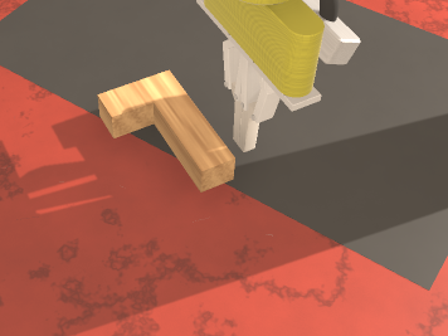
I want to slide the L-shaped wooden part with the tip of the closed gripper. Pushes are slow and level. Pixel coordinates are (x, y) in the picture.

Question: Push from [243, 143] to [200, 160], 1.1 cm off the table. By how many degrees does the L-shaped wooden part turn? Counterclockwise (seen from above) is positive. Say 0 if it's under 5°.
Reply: -19

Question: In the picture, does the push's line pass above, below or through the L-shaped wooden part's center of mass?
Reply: Below it

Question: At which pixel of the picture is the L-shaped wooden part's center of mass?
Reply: [169, 123]

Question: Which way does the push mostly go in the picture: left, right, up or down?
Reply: left
